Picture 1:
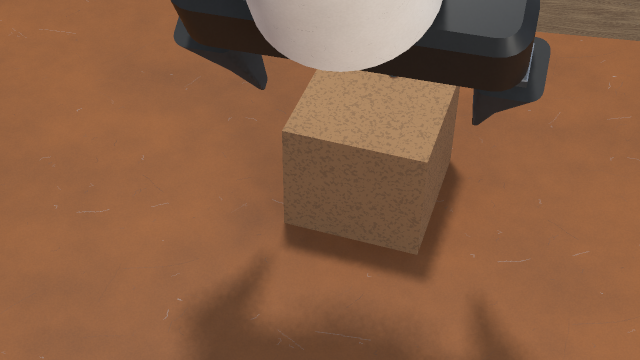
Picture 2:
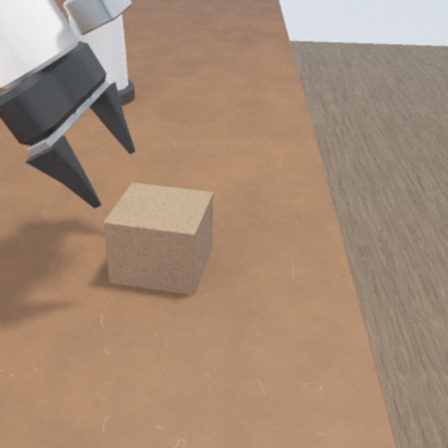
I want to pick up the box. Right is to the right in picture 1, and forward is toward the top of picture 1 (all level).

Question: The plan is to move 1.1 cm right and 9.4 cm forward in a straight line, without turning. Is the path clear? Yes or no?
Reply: Yes
